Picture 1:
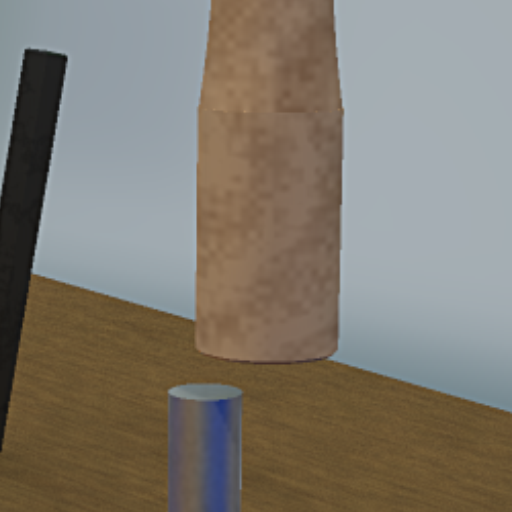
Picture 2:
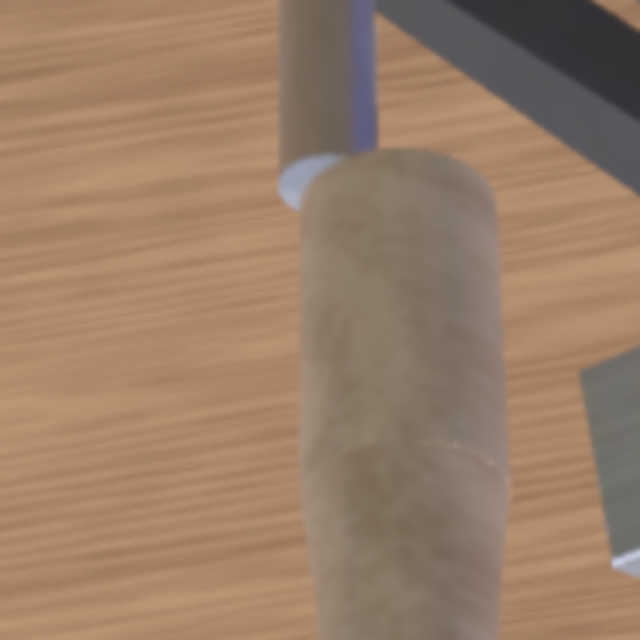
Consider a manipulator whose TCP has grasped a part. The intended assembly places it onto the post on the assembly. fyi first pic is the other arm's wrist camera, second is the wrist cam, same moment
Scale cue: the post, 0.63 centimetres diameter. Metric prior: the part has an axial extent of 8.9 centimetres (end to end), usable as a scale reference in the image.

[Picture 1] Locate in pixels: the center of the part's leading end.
(266, 350)
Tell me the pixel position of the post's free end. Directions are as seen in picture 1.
(205, 391)
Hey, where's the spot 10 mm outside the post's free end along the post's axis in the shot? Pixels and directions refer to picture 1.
(206, 275)
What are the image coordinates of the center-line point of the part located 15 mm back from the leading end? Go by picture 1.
(269, 172)
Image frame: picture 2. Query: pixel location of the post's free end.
(328, 185)
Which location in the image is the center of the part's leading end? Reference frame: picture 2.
(397, 204)
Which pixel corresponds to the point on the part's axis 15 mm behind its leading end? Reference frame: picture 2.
(403, 415)
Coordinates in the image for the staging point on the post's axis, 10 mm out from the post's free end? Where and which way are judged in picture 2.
(329, 319)
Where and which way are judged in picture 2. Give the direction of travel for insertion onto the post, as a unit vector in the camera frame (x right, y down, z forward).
[-0.02, -0.79, 0.62]
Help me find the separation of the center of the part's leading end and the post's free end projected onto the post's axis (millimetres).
3.7
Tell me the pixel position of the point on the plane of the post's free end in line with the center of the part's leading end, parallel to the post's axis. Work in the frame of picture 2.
(396, 156)
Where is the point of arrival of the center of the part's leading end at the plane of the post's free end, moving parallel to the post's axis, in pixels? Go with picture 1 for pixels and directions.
(266, 392)
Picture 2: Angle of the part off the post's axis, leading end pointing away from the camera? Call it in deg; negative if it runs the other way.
0
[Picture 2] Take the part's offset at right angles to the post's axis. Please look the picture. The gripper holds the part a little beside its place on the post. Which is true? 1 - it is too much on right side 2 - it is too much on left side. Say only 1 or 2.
1
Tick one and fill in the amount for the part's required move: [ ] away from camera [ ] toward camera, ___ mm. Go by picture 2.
Away from camera, 2.9 mm
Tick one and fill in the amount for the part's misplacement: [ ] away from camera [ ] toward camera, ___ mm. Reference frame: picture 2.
Toward camera, 2.9 mm
